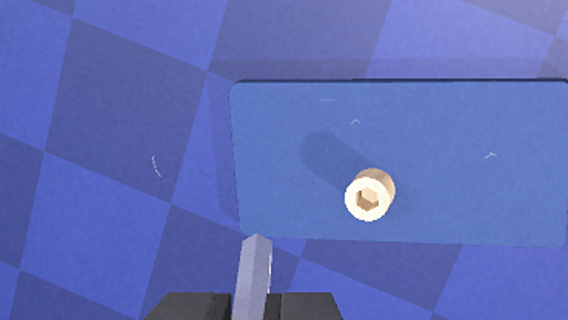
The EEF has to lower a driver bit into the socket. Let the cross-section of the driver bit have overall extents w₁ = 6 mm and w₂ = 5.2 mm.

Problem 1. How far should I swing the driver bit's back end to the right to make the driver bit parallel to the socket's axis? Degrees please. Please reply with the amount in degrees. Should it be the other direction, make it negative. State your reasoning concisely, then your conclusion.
Leading end at (257, 248)
30 mm back along its center line: (250, 311)
If it were straight, that would be at (202, 314)
The difference has a component of 46.8 px to the right
At about 6.13 px/mm, that's 46.8 / 6.13 = 7.6 mm
Its back end leans asin(7.6 / 30) = 15° that way, so its leading end points to the left
=> -15
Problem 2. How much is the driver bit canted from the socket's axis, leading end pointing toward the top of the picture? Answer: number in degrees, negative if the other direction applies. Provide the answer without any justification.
-2
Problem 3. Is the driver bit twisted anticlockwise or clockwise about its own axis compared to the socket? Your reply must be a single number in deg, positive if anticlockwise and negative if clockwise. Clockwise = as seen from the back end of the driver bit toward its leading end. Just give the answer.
-3
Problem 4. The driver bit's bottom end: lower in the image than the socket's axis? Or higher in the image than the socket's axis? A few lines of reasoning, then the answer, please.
Leading end at (257, 248), socket at (367, 199)
Gap along the axis ≈ 71.5 mm
Pushed straight in, it lands at (342, 144)
Its miss has a component of 52.4 px toward the top of the picture
Scale that way ≈ 3.96 px/mm
Offset = 52.4 / 3.96 = 13.2 mm
=> higher
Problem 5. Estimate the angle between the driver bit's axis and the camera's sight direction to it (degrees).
19 degrees
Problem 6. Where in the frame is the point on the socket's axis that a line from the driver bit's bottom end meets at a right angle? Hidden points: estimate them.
(292, 318)
